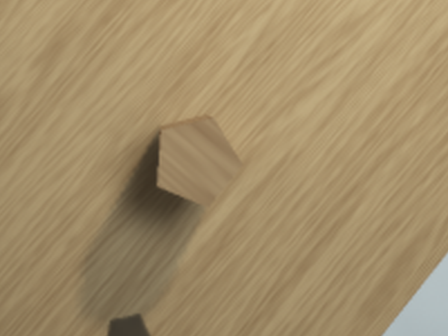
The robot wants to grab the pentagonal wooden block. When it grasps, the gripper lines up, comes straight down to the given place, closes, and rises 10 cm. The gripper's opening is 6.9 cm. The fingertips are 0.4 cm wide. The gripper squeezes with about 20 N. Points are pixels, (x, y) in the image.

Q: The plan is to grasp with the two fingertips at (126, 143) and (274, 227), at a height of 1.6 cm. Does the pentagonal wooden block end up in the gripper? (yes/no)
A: yes
